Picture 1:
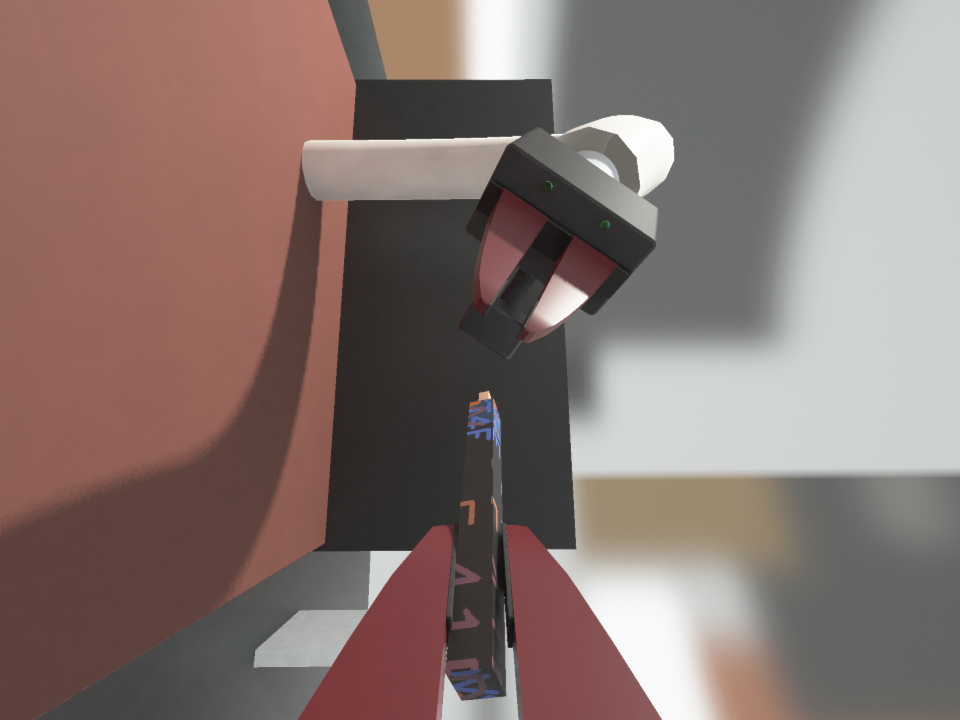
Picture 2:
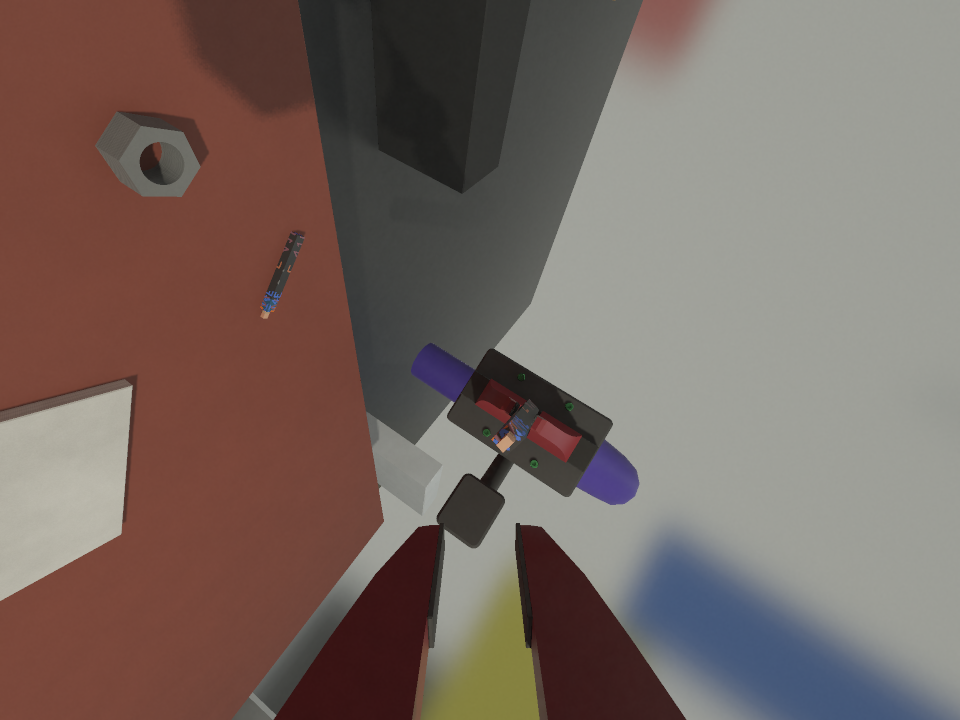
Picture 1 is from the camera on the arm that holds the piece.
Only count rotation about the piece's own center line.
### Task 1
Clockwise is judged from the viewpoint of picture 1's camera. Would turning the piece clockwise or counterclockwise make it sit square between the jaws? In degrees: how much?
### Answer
Clockwise, 16°
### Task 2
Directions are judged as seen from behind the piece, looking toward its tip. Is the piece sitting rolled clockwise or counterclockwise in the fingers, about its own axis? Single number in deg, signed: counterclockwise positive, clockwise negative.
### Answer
16
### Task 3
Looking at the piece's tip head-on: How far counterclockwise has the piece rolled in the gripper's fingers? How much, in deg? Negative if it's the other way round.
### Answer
-16
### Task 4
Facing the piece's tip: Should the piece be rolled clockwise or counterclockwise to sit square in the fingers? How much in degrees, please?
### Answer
Counterclockwise, 16°
